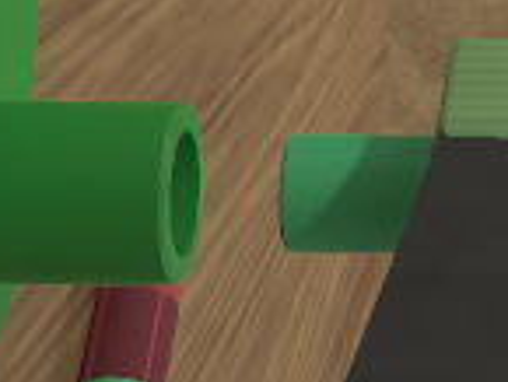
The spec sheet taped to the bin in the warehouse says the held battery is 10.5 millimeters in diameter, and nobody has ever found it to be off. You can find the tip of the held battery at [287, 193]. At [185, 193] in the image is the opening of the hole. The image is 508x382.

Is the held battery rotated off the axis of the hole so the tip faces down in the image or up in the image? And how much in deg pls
0°

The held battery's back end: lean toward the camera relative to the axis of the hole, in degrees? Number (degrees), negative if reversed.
0

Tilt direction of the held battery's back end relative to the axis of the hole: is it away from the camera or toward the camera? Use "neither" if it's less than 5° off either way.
neither

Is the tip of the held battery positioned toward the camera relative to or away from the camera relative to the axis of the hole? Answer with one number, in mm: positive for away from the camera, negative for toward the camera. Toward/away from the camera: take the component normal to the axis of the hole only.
0

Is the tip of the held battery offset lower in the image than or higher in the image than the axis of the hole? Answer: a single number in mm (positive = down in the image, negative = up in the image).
0
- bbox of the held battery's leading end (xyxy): [277, 136, 297, 250]
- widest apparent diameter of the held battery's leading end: 114 px
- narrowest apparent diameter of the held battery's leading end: 19 px
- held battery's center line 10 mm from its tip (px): [400, 193]
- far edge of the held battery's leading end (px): [296, 193]
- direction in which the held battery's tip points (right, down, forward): [-1.00, -0.01, -0.03]
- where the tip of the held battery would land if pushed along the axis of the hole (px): [184, 192]
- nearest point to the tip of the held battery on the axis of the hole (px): [287, 194]
